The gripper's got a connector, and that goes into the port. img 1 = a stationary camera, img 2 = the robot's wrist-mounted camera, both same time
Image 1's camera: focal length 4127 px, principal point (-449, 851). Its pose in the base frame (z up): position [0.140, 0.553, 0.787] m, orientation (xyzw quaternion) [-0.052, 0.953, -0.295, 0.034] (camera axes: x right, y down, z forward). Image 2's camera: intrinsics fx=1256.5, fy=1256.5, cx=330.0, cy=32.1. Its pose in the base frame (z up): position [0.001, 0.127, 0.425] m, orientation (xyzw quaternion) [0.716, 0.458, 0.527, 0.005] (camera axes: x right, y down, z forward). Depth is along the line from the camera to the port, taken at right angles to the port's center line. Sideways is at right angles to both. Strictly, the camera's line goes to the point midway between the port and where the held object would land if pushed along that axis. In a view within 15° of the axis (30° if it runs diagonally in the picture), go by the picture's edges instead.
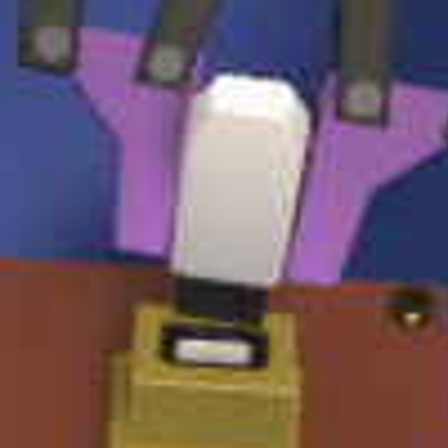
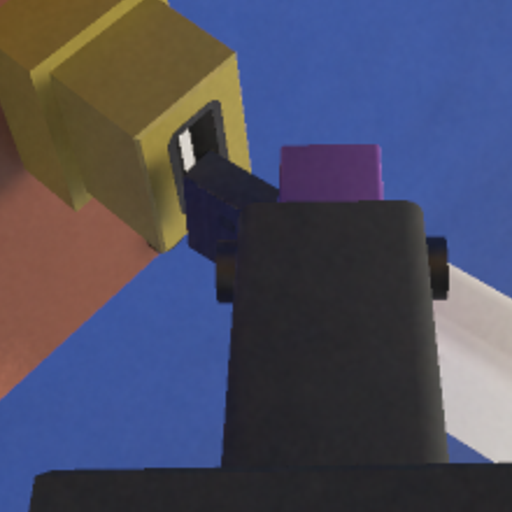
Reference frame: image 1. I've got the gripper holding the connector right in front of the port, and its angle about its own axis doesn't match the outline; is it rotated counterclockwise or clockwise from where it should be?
It's rotated 6° clockwise from where it should be.

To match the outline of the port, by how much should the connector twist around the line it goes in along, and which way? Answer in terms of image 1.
Anticlockwise, 6°.

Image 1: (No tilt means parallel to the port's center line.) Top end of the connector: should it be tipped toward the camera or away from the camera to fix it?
away

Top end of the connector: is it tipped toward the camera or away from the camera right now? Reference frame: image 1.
toward

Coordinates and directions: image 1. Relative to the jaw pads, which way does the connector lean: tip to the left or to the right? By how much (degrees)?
Right, 3°

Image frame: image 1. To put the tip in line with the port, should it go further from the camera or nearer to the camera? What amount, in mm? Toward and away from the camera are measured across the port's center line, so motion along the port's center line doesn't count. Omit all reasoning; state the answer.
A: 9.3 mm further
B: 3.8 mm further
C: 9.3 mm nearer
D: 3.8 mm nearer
D

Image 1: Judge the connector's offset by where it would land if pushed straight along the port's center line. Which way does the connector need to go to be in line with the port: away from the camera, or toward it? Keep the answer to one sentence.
It needs to go toward the camera.
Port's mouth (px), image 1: (214, 346)
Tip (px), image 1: (219, 308)
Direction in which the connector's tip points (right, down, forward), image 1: [0.05, 0.47, 0.88]
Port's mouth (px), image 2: (200, 158)
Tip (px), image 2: (197, 198)
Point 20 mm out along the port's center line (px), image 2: (342, 266)
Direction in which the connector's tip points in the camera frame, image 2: [-0.82, -0.42, 0.38]
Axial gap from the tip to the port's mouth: 3.5 mm
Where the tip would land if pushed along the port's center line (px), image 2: (174, 180)
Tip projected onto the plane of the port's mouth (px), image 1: (217, 325)

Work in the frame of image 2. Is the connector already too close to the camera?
Yes
